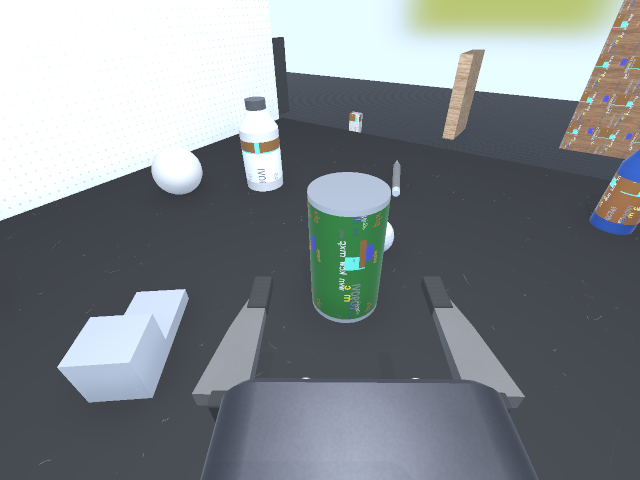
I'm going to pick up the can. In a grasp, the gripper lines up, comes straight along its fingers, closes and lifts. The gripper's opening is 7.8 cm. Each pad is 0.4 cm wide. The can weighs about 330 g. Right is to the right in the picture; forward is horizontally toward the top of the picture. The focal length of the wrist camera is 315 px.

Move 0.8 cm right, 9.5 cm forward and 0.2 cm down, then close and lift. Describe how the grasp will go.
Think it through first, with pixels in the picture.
Open fingertips: [298, 197] and [399, 196]
Their height above the table: 12.0 cm
Way in: clear.
The fingers overlap it by 2.4 cm from their tips.
Width at the pads: 6.2 cm
Once gripped, the pads press on it about 20° from head-on.
Weight: about 330 g
Center of mass: [346, 250]
The pads can hold that.
Answer: It's held firmly, and lifts cleanly.

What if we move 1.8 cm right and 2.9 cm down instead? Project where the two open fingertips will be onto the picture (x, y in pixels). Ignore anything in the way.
[309, 316] and [444, 316]

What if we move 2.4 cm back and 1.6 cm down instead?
[270, 336] and [428, 337]

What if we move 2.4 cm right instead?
[317, 280] and [466, 280]

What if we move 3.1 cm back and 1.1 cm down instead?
[268, 344] and [435, 345]
